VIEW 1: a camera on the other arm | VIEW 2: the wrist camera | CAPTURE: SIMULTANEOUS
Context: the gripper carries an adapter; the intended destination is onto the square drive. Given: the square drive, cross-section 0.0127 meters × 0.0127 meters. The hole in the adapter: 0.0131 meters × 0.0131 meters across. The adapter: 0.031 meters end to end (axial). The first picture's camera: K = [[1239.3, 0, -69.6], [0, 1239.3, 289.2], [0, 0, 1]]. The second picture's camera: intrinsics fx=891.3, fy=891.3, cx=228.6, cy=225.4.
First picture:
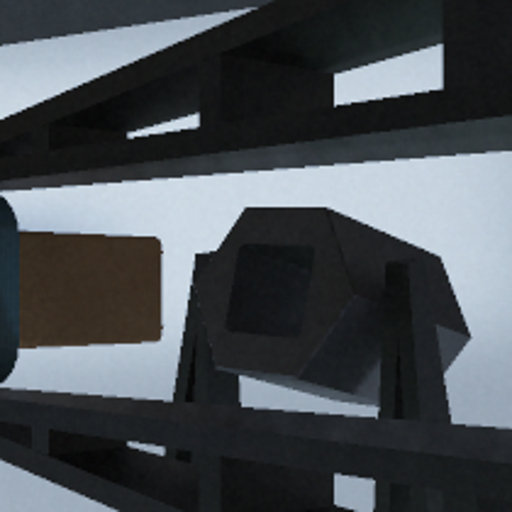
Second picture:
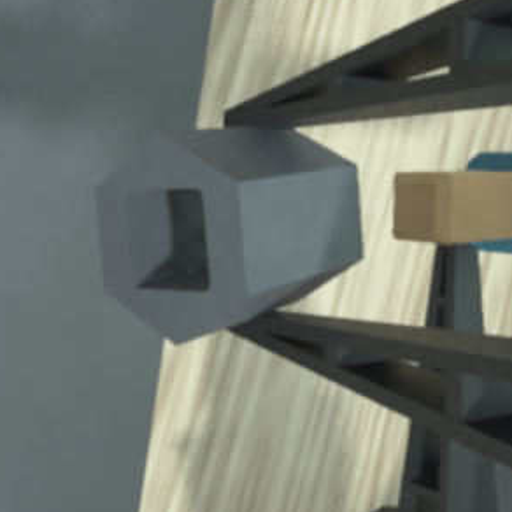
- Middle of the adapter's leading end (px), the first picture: [269, 289]
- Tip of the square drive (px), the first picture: [130, 289]
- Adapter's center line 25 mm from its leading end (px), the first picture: [366, 323]
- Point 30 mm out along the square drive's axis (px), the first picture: [264, 289]
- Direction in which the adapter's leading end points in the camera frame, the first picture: [-0.77, -0.21, -0.61]
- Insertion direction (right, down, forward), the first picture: [-0.74, 0.00, -0.67]
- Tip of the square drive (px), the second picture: [414, 207]
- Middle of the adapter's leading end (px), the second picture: [293, 213]
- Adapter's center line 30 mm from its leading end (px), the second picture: [169, 239]
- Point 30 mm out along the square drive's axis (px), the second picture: [298, 213]
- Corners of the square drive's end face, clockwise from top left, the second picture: [392, 177], [440, 179], [438, 238], [390, 234]
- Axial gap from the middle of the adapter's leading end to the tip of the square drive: 31.2 mm
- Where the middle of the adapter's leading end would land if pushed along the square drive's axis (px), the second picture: [414, 207]
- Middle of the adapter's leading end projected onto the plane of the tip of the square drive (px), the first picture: [130, 289]

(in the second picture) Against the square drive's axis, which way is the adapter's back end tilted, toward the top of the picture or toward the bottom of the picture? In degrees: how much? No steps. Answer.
Down, 5 deg

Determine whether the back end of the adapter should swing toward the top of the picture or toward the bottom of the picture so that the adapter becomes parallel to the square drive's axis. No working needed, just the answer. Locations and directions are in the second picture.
Up

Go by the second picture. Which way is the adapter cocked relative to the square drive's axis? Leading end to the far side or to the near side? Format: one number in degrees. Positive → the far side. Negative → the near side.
12

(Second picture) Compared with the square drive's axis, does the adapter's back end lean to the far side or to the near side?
Near side

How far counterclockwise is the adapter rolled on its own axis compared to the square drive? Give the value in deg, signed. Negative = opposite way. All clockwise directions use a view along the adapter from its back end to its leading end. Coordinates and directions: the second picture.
3

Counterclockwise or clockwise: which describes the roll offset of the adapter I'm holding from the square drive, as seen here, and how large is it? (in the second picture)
Counterclockwise, 3°.
